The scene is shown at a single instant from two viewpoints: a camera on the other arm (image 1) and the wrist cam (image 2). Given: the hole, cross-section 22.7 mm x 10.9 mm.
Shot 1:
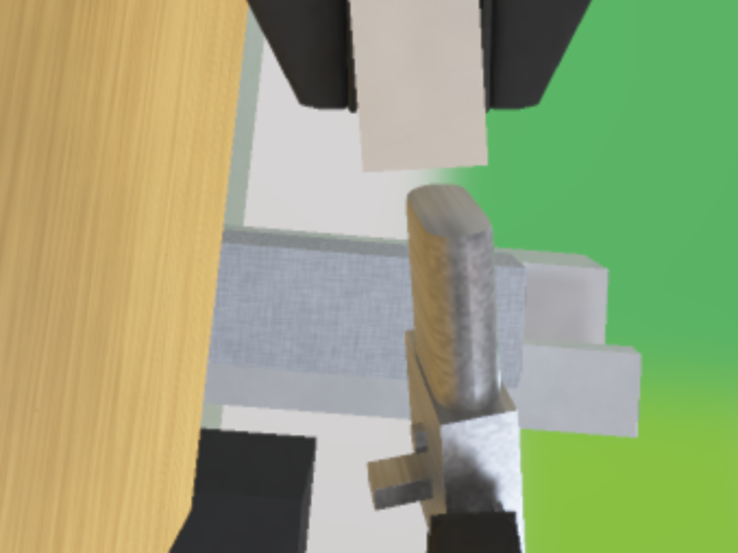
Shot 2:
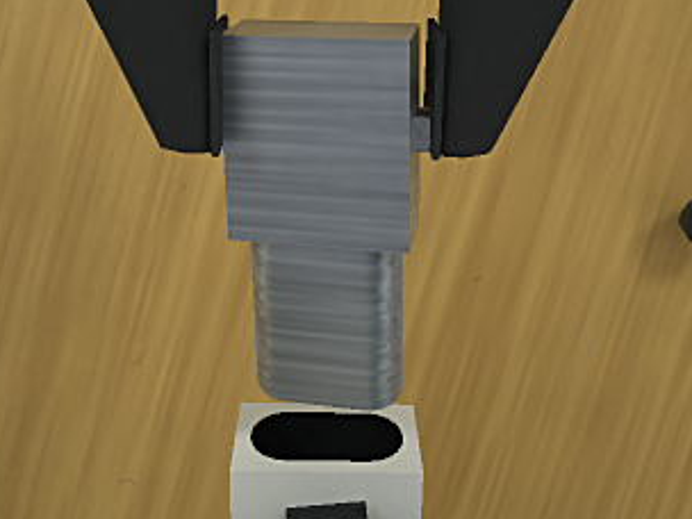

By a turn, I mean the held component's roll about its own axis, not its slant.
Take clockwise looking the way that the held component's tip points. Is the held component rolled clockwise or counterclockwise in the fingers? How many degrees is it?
Clockwise, 12°
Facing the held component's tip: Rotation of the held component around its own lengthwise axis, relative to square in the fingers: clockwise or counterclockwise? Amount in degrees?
Counterclockwise, 12°
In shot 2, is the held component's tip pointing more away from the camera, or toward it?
Away
